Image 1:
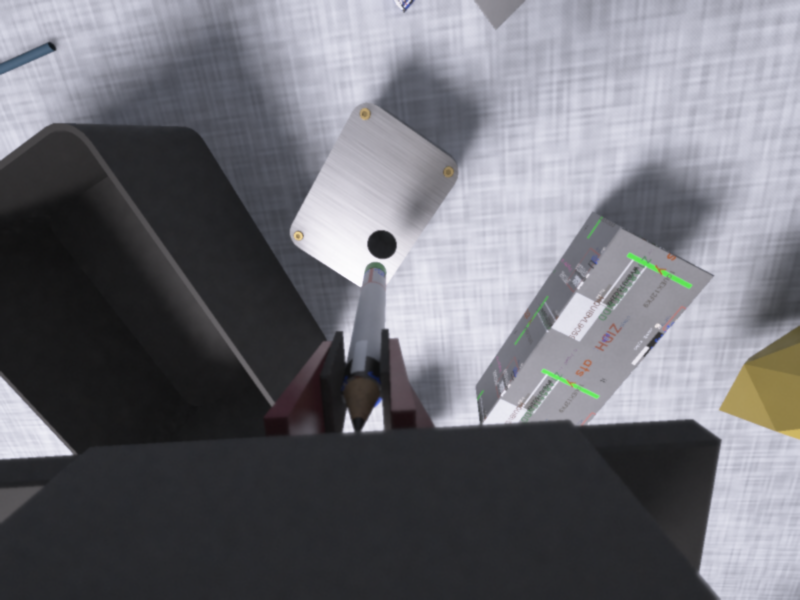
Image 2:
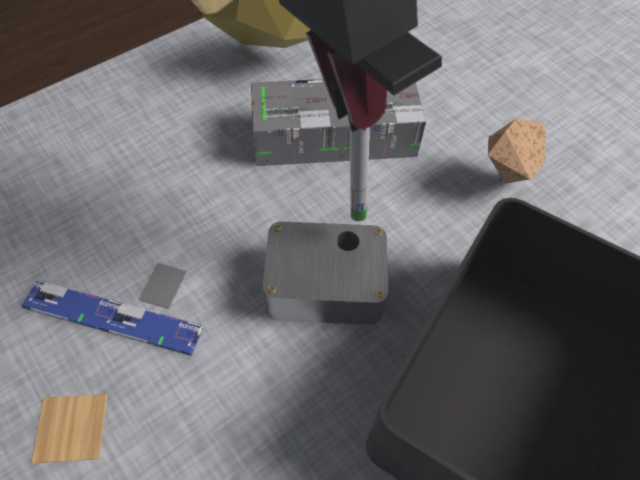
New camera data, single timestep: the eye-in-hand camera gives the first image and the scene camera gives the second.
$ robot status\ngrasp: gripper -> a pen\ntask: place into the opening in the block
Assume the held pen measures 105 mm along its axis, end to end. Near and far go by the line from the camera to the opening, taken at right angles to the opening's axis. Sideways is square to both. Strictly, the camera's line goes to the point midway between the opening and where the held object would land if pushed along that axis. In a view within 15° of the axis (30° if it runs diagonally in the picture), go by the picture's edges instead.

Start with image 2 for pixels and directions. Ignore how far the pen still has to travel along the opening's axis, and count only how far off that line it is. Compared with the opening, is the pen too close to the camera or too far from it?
Too far

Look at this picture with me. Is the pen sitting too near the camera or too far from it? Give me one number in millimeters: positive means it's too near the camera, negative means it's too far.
-4.1 mm

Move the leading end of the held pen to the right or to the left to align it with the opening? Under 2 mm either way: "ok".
Left

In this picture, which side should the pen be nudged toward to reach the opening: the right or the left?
It should be nudged toward the left.

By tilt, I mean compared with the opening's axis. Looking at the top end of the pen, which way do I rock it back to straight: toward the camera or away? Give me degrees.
Toward the camera, 6°

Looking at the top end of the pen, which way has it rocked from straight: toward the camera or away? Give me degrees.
Away from the camera, 6°

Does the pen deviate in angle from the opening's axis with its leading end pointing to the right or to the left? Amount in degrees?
4° right

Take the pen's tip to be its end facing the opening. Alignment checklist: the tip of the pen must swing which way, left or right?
left

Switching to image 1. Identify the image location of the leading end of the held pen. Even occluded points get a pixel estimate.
(375, 271)

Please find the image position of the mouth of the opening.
(381, 244)

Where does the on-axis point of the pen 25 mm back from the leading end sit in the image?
(373, 291)

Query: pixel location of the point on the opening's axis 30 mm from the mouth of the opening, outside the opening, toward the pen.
(371, 262)

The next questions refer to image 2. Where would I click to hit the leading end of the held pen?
(358, 216)

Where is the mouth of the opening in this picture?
(347, 241)

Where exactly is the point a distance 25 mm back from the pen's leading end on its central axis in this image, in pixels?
(358, 187)

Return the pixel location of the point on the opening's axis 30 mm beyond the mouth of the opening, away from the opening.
(351, 214)

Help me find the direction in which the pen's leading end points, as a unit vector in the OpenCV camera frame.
[0.04, 0.61, 0.79]

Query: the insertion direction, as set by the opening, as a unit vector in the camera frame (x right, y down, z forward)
[-0.02, 0.52, 0.85]

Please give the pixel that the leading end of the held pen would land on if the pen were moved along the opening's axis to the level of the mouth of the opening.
(355, 236)

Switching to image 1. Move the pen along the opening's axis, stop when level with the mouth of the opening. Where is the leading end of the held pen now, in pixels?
(383, 257)
